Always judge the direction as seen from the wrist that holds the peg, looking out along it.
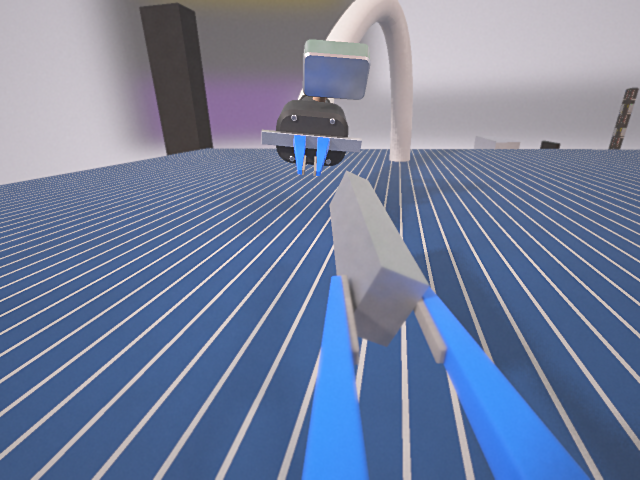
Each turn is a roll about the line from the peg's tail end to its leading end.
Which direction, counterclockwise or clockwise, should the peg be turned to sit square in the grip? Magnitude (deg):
counterclockwise, 25°
